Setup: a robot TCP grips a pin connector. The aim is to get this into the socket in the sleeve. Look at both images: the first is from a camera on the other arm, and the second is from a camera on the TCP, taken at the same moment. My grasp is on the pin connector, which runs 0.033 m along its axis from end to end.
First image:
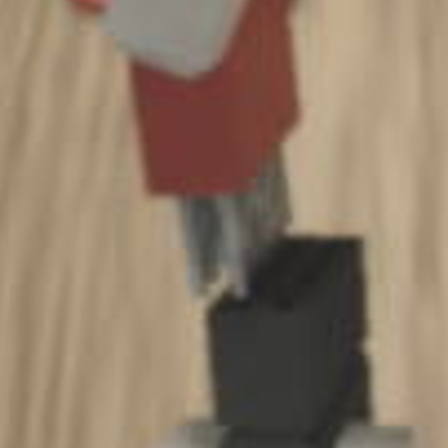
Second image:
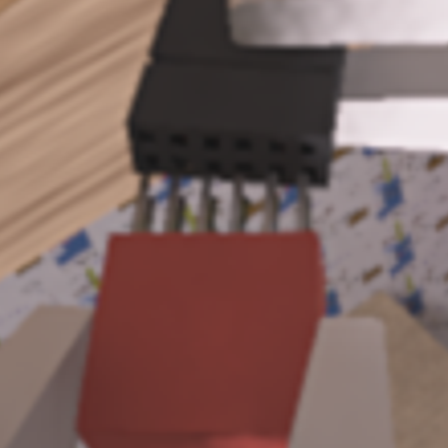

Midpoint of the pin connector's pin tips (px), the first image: (247, 258)
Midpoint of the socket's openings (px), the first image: (291, 270)
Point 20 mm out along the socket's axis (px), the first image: (280, 37)
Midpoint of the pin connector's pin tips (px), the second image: (226, 187)
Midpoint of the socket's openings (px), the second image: (227, 156)
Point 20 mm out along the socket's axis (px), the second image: (196, 300)
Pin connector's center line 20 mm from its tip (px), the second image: (209, 341)
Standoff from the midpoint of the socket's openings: 0.8 mm
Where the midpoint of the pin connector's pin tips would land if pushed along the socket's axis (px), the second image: (227, 182)
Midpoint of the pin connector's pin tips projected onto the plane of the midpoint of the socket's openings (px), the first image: (247, 266)
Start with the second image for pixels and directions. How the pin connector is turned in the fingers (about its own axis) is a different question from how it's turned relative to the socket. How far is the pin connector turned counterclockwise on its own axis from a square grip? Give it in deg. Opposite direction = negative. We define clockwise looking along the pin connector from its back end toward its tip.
-0.1
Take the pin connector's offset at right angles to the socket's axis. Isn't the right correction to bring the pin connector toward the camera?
Yes
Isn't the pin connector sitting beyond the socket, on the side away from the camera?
Yes
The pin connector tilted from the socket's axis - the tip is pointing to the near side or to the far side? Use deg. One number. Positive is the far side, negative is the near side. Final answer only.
-3.6
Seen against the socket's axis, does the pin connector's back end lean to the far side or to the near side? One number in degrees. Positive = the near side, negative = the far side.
-3.6
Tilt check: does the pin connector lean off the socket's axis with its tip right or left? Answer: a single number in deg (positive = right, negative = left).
-4.0
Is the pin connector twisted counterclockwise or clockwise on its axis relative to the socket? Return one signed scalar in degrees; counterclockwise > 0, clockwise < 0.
4.1
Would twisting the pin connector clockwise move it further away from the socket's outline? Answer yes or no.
No
